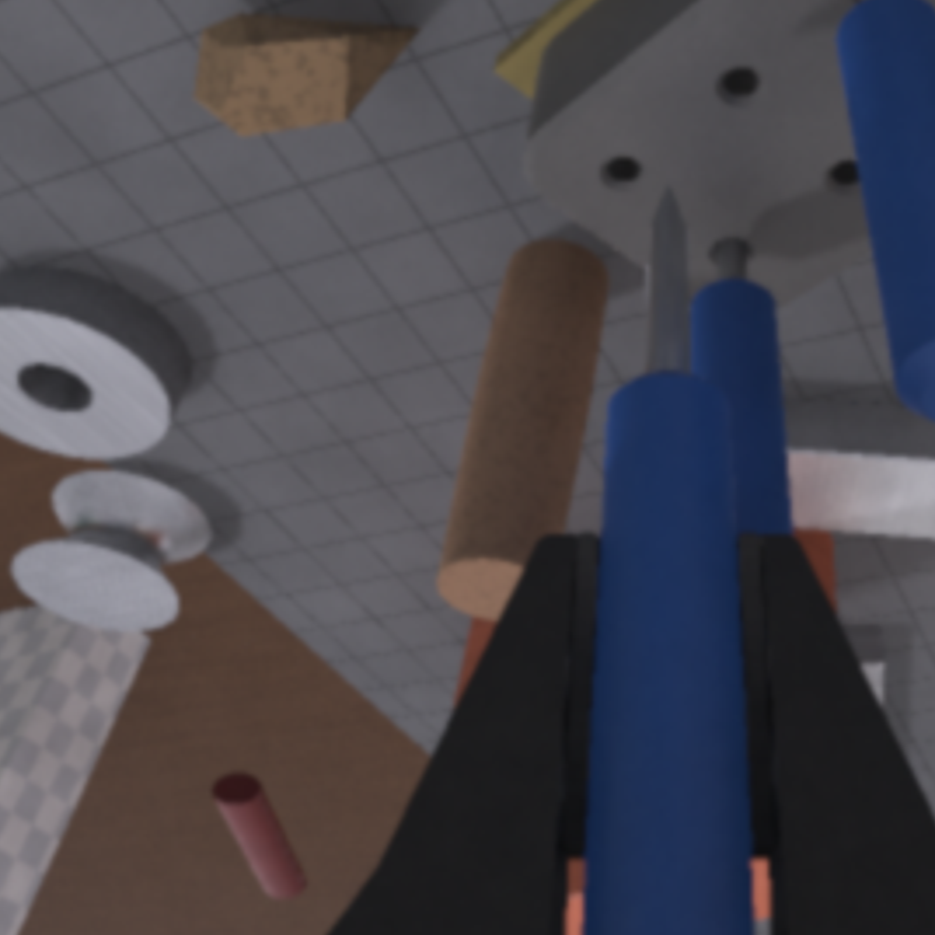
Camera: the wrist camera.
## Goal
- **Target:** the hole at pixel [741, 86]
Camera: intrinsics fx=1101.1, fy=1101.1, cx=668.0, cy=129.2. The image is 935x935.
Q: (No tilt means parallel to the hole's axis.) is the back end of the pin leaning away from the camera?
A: yes

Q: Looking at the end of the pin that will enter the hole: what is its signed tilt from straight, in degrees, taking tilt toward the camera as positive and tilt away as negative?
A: 2°

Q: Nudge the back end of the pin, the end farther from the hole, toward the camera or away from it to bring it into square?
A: Toward the camera

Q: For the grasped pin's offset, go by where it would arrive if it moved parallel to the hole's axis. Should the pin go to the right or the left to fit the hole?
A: It should go to the right.

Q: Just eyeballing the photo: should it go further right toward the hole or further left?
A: It should go further right.
